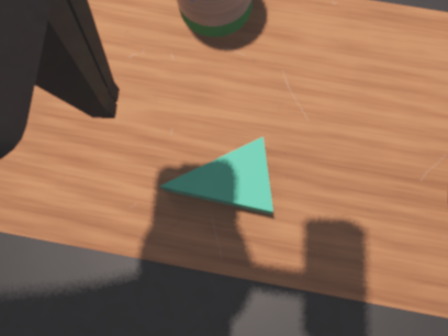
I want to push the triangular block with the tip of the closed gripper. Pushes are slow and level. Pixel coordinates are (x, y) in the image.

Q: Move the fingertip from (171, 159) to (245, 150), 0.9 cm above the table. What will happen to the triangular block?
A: It slides, and turns clockwise by about 10° (seen from above).
